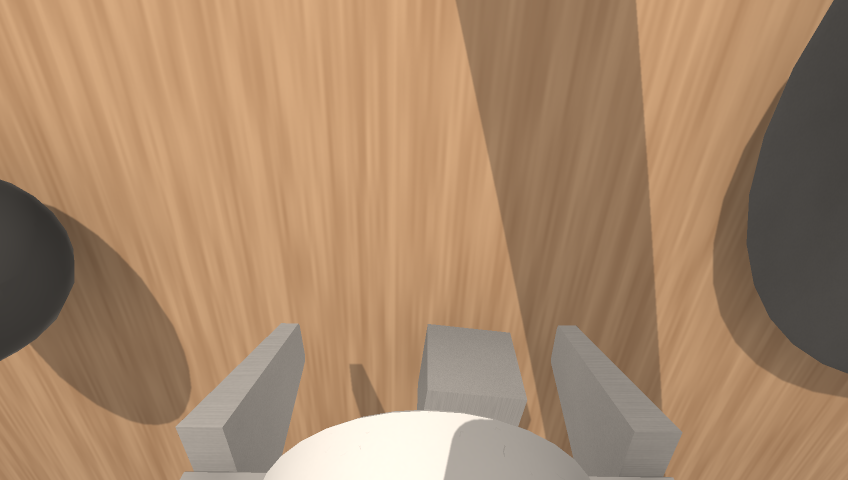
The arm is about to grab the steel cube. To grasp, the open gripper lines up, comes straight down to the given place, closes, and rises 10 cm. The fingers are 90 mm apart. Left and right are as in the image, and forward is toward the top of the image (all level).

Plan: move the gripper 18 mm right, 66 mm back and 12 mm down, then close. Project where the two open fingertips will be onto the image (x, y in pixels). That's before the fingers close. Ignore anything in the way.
(368, 432) and (565, 434)

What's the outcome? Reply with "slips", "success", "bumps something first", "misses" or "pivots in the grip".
success

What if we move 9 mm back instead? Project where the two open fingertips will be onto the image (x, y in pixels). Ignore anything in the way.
(305, 360) and (550, 362)

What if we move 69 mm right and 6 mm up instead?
(496, 355) and (760, 357)

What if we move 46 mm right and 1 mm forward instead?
(429, 340) and (683, 343)

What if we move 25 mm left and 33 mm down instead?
(266, 287) and (475, 289)

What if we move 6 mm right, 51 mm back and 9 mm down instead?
(338, 417) and (546, 419)

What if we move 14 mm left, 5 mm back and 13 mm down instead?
(278, 328) and (508, 330)

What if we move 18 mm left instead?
(251, 340) and (502, 342)
